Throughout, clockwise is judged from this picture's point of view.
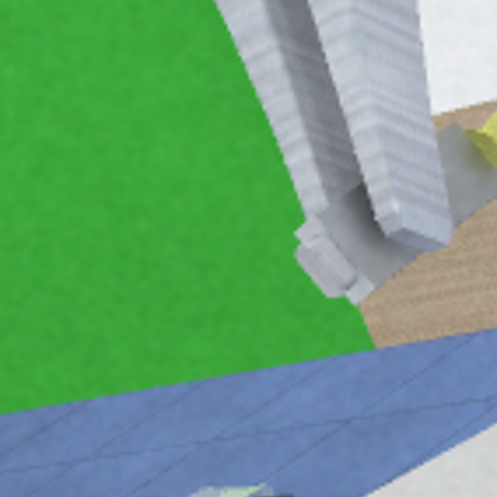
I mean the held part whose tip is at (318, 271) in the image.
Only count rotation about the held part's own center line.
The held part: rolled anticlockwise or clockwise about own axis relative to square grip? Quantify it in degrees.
Anticlockwise, 13.0 deg

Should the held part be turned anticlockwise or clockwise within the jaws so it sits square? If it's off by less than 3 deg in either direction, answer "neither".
Clockwise
